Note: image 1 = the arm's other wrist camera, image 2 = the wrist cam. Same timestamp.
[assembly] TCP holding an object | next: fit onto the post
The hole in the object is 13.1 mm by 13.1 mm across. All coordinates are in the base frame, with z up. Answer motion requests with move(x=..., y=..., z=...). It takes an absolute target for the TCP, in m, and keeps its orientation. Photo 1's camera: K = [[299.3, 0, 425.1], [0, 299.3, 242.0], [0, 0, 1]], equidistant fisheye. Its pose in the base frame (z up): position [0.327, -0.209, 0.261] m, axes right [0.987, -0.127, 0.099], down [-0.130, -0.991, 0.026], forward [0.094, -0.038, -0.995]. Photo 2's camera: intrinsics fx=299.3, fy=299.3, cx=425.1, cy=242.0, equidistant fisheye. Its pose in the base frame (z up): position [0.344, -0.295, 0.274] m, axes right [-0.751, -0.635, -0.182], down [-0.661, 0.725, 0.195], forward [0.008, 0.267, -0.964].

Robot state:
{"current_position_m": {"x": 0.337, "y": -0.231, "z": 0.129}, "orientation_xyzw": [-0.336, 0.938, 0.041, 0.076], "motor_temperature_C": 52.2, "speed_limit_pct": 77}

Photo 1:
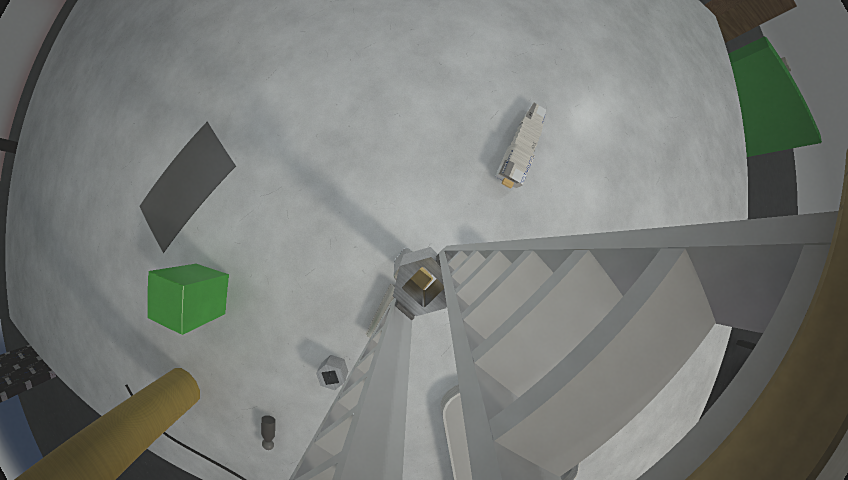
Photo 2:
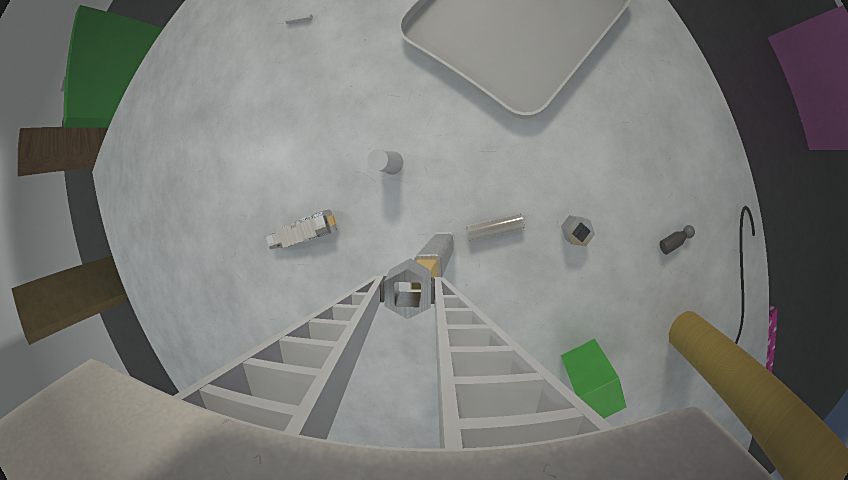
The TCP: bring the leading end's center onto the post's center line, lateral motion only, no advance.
move(x=0.333, y=-0.235, z=0.129)

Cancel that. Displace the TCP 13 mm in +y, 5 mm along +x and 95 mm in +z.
move(x=0.342, y=-0.218, z=0.224)
